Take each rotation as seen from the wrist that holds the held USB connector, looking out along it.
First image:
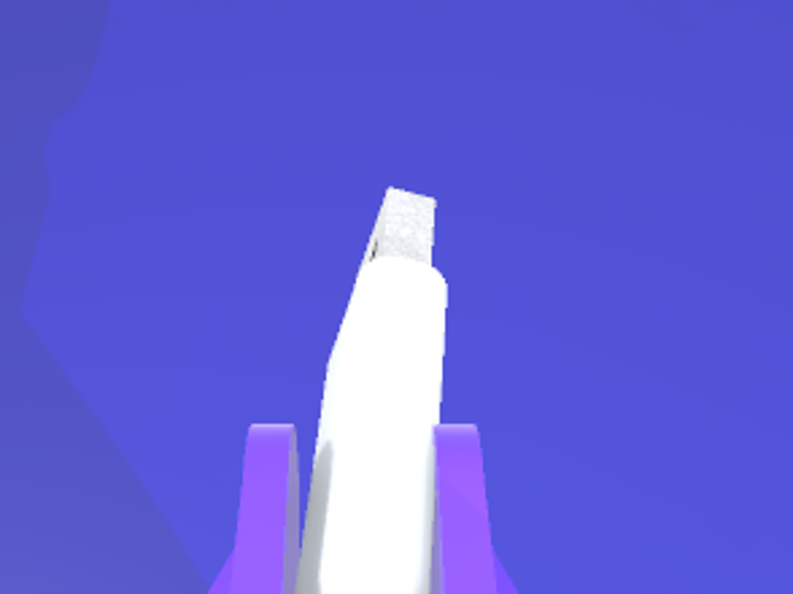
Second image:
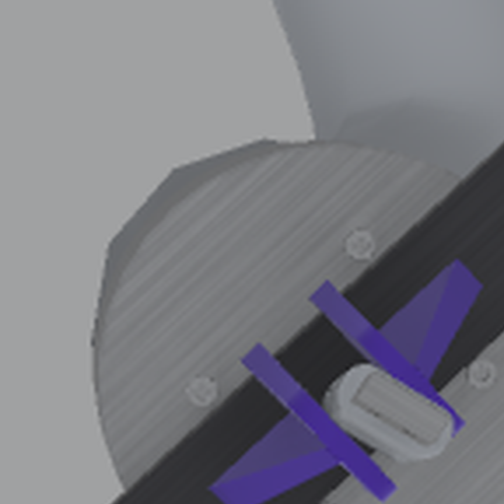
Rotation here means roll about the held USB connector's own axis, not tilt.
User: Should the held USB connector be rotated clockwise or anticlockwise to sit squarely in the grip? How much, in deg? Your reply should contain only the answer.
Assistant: anticlockwise, 15.0°
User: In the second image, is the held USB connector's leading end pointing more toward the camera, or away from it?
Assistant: toward
